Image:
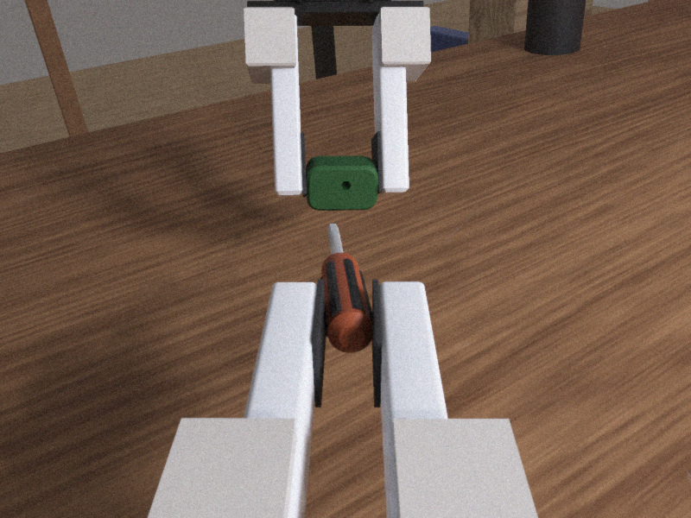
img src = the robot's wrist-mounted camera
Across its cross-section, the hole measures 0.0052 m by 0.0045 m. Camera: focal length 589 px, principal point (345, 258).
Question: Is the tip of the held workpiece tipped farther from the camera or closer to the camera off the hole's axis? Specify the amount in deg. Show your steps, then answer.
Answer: Tip at (332, 227)
50 mm back along its center line: (340, 273)
If it were straight, that would be at (340, 289)
The difference has a component of 14.8 px closer to the camera
At about 2.39 px/mm, that's 14.8 / 2.39 = 6.2 mm
Its tail end leans asin(6.2 / 50) = 7° that way, so its tip points farther from the camera
Final answer: farther, 7°
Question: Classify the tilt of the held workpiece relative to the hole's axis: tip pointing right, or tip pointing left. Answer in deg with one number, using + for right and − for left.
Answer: -1
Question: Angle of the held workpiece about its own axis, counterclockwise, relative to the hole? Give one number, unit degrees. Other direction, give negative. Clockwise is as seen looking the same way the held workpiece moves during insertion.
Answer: 2
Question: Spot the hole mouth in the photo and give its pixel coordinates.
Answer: (346, 185)
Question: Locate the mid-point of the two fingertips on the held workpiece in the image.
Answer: (348, 310)
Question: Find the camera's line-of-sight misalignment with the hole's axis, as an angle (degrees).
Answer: 22°
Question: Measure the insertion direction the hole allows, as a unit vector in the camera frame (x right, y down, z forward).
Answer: [-0.08, -0.49, 0.87]
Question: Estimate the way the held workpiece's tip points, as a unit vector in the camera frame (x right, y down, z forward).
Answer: [-0.08, -0.37, 0.92]
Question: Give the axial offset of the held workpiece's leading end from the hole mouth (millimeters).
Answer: 41.8 mm
